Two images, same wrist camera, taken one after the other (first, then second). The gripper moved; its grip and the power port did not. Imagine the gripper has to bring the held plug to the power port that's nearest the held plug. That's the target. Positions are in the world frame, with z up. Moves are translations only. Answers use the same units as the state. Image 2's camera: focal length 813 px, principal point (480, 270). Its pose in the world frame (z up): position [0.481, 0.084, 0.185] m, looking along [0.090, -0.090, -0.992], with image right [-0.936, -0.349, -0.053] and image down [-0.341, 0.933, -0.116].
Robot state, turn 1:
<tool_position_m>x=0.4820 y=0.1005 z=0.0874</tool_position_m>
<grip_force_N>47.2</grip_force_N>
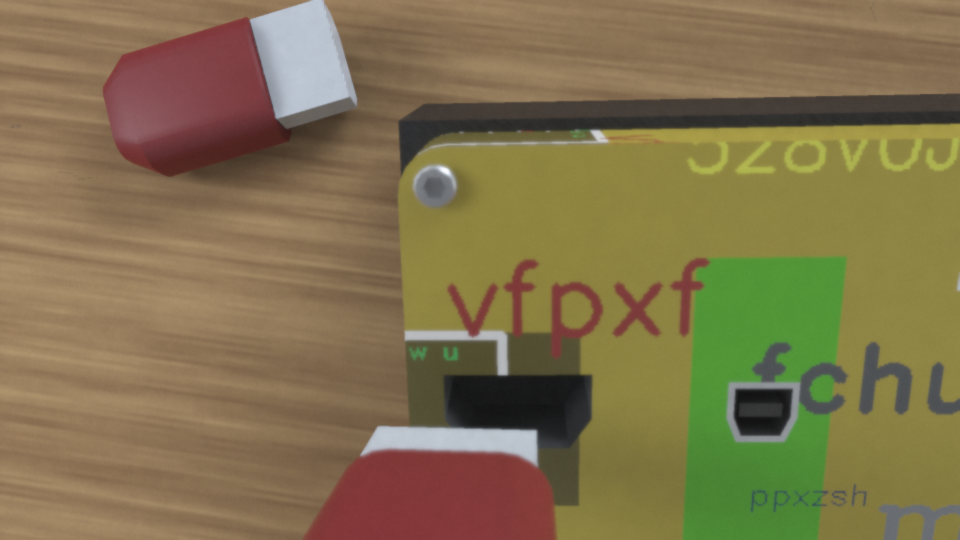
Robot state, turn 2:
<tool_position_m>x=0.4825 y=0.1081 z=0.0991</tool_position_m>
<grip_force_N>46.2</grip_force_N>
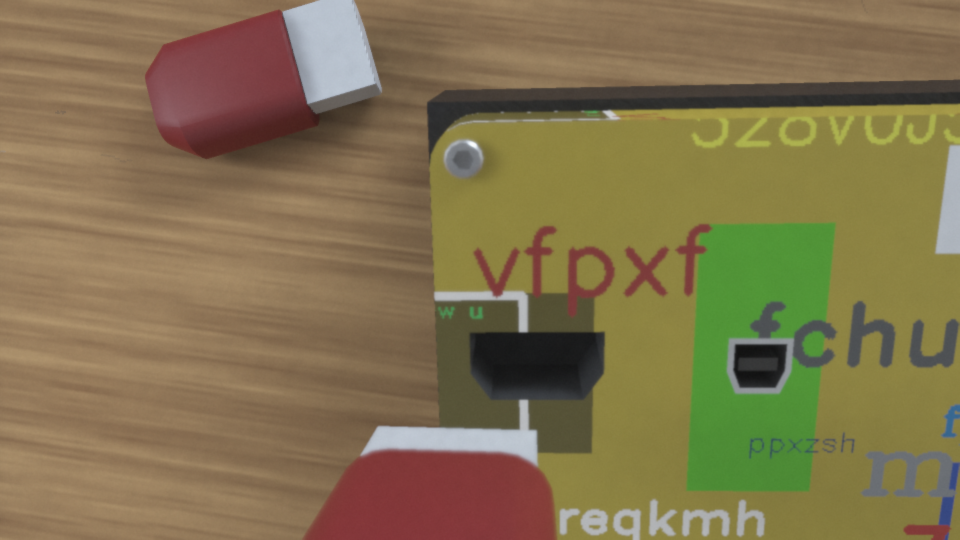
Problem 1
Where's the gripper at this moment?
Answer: x=0.4825 y=0.1081 z=0.0991

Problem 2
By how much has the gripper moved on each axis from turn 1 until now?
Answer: x=0.0005 y=0.0076 z=0.0117

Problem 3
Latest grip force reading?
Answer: 46.2 N

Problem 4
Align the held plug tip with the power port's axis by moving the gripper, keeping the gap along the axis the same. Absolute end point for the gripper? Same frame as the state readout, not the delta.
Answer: x=0.4731 y=0.0996 z=0.1010

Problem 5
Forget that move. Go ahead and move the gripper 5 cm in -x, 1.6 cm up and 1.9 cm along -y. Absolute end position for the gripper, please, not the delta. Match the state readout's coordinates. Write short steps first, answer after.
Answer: Now at x=0.4825 y=0.1081 z=0.0991
Move by x=-0.0500 y=-0.0190 z=0.0160
x: 0.4825 - 0.0500 = 0.4325
y: 0.1081 - 0.0190 = 0.0891
z: 0.0991 + 0.0160 = 0.1151
So: x=0.4325 y=0.0891 z=0.1151
